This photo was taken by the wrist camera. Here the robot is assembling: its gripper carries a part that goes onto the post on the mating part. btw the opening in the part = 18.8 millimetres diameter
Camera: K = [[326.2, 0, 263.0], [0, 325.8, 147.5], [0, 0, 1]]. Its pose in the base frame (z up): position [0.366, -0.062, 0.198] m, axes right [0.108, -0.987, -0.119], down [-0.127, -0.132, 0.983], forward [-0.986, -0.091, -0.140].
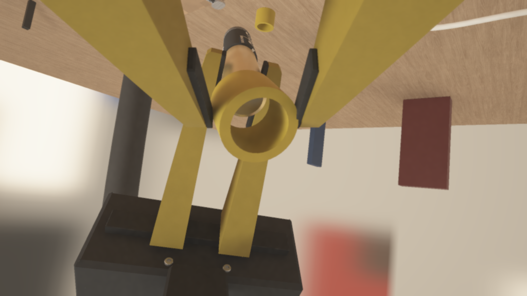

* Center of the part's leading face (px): [244, 104]
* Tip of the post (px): [244, 96]
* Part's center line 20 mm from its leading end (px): [259, 125]
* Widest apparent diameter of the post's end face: 38 px
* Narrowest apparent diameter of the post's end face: 37 px
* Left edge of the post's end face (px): [225, 99]
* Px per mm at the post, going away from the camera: 2.6
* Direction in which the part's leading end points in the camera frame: [-0.27, -0.45, 0.85]
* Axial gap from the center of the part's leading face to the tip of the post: 3 mm
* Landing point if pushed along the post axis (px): [244, 101]
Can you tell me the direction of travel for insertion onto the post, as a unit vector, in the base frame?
[-0.82, 0.07, -0.56]
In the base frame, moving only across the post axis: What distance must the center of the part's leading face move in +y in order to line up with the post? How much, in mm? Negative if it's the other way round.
0
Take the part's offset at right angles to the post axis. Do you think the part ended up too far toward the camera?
No
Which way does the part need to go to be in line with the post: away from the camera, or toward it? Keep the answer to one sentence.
It needs to go toward the camera.
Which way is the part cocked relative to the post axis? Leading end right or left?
Left
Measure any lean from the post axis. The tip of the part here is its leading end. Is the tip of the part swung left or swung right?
It's swung left.
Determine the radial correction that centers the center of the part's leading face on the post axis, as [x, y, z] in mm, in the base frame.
[1.0, 0.4, -1.4]
